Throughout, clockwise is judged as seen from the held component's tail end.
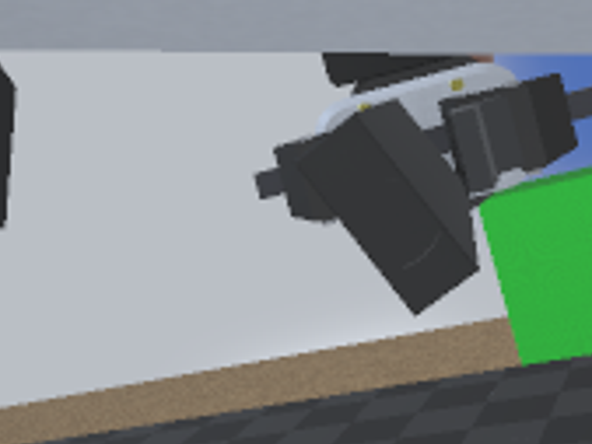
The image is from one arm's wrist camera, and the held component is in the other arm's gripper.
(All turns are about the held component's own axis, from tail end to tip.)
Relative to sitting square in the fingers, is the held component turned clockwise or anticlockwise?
clockwise
